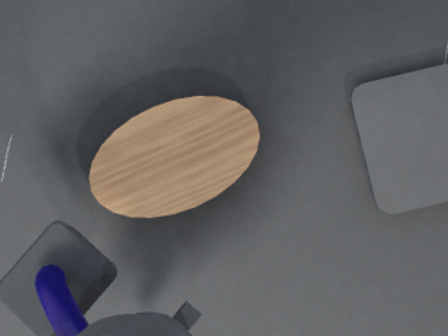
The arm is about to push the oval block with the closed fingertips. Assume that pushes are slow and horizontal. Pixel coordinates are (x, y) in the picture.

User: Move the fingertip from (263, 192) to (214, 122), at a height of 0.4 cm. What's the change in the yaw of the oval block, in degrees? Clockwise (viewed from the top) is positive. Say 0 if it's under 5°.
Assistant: -28
